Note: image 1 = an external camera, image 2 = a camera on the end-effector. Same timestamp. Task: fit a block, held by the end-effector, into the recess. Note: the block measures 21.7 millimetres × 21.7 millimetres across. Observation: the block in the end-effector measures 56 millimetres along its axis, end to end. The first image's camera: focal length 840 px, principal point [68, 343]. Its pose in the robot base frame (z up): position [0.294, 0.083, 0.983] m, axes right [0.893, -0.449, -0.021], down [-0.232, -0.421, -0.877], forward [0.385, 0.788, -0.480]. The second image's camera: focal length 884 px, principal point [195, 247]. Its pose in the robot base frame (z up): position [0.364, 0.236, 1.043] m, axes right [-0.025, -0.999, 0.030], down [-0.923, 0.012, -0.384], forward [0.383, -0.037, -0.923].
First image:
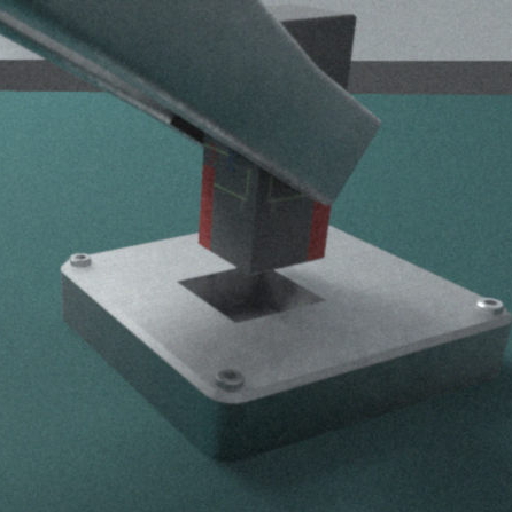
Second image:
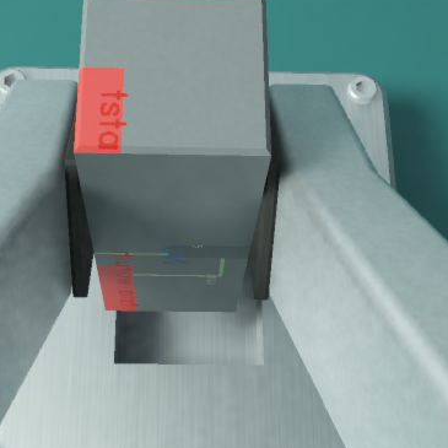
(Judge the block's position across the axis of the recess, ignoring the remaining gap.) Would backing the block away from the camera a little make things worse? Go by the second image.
Yes
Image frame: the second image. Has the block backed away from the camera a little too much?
Yes
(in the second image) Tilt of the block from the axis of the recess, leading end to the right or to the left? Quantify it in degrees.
0°
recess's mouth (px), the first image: [249, 290]
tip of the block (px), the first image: [259, 252]
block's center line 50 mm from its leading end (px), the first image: [279, 39]
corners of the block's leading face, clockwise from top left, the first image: [201, 245], [268, 231], [320, 259], [250, 275]
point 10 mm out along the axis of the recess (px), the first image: [252, 253]
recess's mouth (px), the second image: [189, 293]
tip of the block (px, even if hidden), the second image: [171, 252]
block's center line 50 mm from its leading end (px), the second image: [173, 94]
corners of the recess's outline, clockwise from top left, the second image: [119, 226], [259, 228], [263, 365], [113, 363]
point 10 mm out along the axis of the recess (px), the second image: [190, 273]
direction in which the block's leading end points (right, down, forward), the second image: [-0.03, 0.38, 0.92]
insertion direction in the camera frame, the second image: [-0.03, 0.38, 0.92]
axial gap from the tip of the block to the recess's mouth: 8 mm
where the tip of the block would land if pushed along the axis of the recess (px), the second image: [171, 269]
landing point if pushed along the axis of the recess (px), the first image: [256, 282]
